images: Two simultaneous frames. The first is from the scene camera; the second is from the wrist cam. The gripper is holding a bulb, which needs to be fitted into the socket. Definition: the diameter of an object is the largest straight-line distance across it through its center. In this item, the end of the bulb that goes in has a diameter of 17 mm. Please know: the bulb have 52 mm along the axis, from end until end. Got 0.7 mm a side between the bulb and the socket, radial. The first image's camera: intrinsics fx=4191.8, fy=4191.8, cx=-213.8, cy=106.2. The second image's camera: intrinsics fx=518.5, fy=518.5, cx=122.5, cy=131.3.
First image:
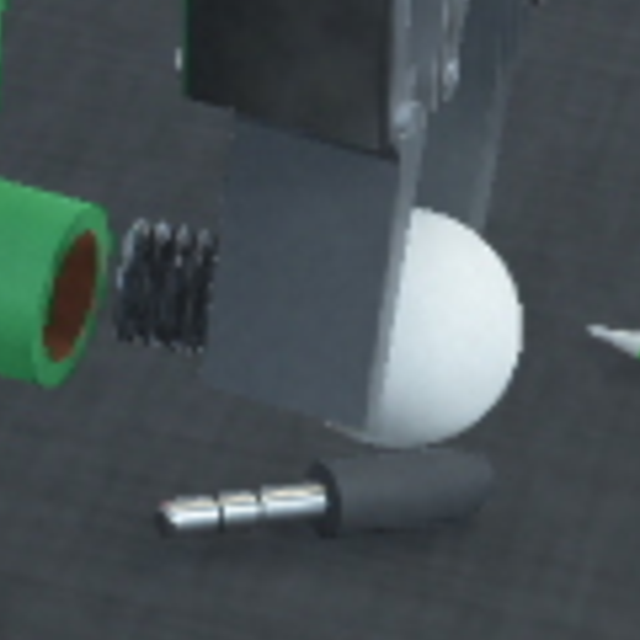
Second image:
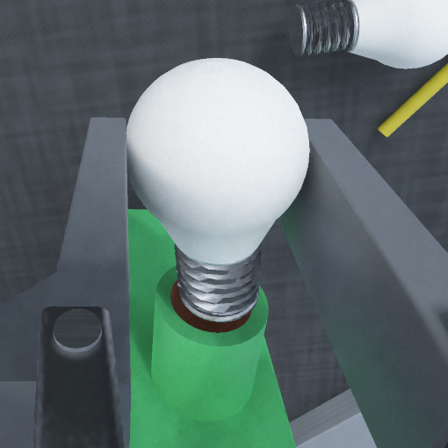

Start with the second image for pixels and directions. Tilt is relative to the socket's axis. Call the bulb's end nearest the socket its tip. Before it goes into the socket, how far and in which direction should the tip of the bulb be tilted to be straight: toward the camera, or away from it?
4° toward the camera

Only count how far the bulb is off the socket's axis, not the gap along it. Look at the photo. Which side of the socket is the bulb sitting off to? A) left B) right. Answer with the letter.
B

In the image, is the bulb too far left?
No

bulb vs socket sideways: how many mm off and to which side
1.3 mm, right

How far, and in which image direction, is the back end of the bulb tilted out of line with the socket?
7° to the left

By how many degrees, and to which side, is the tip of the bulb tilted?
7° to the right

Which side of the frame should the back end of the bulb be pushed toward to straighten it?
Right

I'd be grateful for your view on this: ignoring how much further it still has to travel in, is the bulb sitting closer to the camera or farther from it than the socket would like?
closer

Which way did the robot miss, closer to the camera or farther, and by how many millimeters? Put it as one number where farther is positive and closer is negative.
-4.6 mm
